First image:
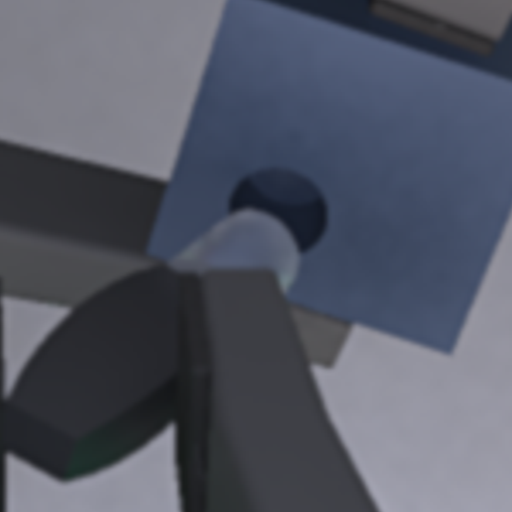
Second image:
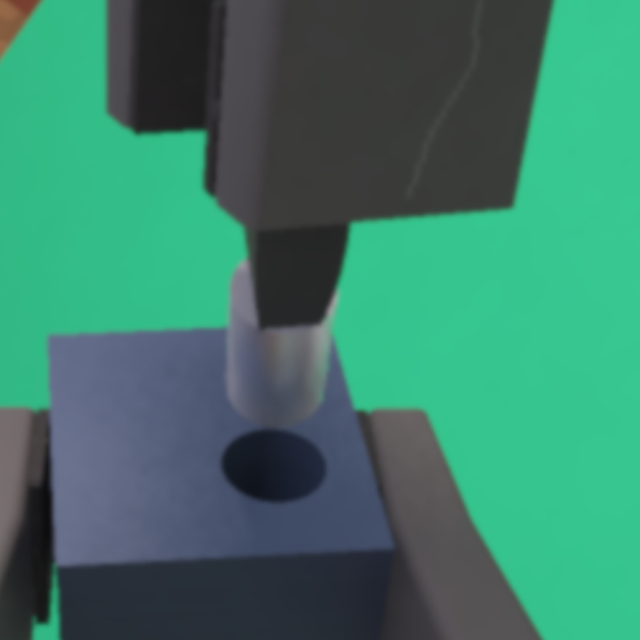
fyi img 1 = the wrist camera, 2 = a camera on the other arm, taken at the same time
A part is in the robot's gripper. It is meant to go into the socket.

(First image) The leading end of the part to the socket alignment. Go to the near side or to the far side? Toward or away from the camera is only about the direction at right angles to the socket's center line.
Far side
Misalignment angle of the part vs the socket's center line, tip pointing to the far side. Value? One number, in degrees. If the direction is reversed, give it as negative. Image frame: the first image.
4
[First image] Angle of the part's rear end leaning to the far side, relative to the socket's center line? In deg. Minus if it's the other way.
-4
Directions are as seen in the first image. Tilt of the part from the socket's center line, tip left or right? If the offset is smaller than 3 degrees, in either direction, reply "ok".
Right
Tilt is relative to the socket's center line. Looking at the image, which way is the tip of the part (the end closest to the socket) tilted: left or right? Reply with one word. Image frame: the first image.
right
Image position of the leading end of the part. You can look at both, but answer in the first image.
[256, 253]
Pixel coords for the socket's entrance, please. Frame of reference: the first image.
[277, 213]
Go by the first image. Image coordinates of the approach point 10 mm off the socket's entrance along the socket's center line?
[267, 252]
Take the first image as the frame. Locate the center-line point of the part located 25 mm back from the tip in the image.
[165, 330]
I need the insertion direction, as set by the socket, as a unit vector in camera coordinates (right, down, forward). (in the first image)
[0.21, -0.43, 0.88]
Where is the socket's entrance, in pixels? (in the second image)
[273, 464]
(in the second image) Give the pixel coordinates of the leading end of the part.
[274, 387]
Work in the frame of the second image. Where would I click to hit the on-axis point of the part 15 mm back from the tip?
[282, 305]
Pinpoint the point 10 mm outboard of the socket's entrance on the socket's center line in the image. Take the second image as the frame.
[279, 398]
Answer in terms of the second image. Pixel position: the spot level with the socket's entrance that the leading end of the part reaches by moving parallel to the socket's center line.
[268, 472]
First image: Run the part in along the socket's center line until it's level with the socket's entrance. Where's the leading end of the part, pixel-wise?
[270, 204]
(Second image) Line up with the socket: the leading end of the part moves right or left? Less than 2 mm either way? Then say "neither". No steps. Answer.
neither
